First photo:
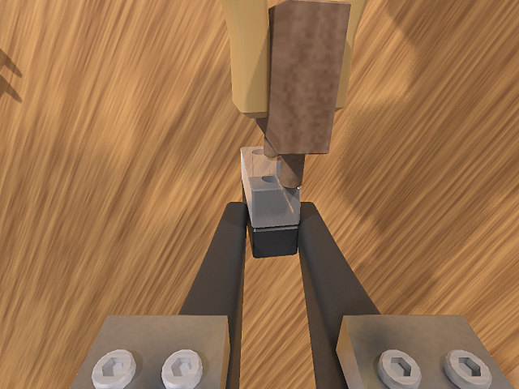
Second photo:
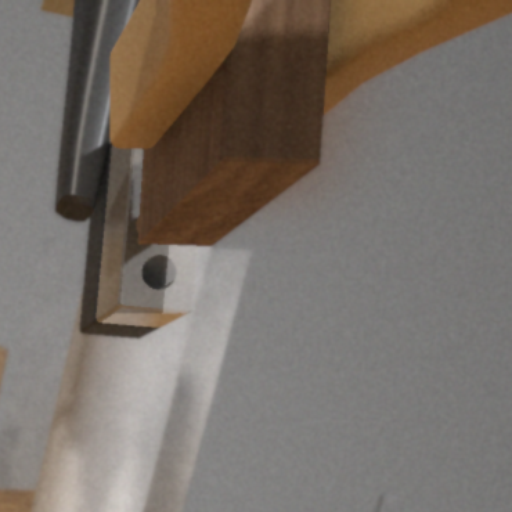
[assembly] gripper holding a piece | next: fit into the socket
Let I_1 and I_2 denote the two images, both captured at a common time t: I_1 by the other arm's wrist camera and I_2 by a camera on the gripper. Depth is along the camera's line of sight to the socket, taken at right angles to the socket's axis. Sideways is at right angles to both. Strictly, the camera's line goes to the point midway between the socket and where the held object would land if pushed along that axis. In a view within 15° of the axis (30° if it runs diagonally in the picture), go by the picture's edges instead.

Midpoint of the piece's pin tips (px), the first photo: (280, 168)
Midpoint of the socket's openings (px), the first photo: (266, 163)
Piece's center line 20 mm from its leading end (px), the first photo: (285, 98)
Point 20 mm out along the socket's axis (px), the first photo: (266, 98)
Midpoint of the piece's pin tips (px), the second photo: (155, 160)
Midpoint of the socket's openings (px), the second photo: (165, 208)
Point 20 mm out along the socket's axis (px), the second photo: (222, 155)
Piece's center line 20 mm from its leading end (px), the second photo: (206, 97)
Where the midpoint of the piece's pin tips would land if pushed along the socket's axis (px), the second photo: (152, 163)
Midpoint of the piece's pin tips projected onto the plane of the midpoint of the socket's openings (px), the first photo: (280, 172)
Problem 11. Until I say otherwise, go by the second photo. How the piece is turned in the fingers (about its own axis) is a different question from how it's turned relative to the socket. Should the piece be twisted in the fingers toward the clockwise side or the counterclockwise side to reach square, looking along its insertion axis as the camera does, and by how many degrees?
the counterclockwise side, 3 degrees
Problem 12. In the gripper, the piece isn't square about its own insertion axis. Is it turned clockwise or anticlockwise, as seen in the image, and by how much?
clockwise, 3°
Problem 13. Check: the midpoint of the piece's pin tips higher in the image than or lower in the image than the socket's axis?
Higher
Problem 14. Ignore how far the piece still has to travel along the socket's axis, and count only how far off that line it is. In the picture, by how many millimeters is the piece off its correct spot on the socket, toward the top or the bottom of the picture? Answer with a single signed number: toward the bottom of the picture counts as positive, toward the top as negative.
-7.3 mm
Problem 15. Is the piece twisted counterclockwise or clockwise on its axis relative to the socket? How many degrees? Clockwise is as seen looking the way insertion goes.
2° counterclockwise
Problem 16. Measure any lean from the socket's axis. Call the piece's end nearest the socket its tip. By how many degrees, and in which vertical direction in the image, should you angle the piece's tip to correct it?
2° up
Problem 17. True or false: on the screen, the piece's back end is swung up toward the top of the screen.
True
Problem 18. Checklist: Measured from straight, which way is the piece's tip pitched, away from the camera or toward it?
The tip is pitched 2° away from the camera.
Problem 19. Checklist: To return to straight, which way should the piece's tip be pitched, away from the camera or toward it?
The tip should be pitched 2° toward the camera.
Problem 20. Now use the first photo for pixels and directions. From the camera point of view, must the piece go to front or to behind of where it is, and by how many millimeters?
To behind, 7.1 mm
